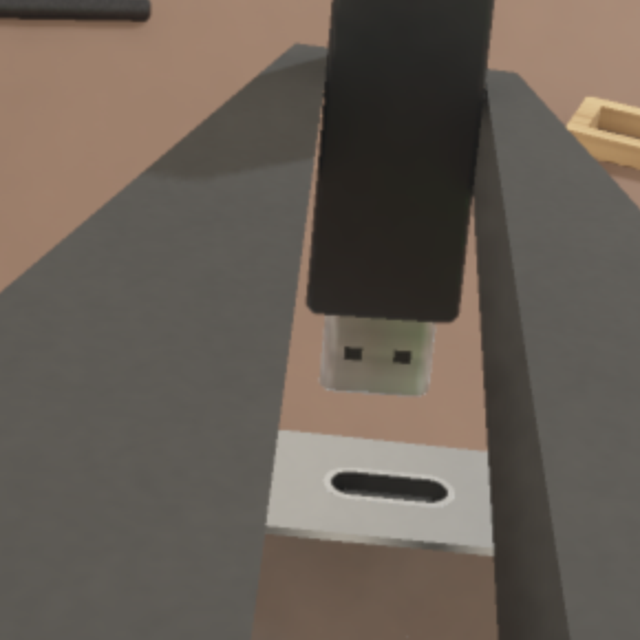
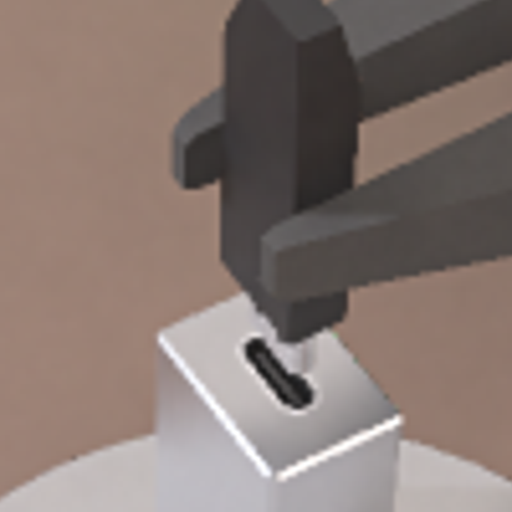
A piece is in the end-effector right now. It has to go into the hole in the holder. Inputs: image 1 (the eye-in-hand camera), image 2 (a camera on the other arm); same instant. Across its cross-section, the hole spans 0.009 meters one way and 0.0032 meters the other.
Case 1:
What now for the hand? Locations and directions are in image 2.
Tilt the piece's tail end 4 degrees away from the camera, pivoting on its tip. Move the piece 3 mm away from the camera. Then guide it straight in.
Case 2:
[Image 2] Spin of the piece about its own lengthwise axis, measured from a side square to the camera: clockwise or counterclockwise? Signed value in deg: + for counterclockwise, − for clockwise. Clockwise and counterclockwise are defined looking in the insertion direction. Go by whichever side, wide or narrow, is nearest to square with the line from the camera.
34
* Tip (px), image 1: (374,387)
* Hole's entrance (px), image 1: (389,487)
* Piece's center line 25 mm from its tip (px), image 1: (405,73)
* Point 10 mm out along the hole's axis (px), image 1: (408,371)
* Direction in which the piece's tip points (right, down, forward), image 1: [-0.12, 0.96, 0.27]
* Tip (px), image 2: (280,341)
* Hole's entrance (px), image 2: (278,373)
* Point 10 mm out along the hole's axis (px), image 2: (282,298)
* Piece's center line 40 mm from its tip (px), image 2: (293,29)
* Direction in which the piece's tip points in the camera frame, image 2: [0.06, 0.60, 0.80]
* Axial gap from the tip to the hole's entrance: 7 mm
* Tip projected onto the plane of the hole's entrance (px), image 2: (277,396)
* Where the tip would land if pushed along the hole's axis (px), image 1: (360,473)
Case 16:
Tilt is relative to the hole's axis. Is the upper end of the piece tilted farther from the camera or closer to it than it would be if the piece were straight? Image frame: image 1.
farther
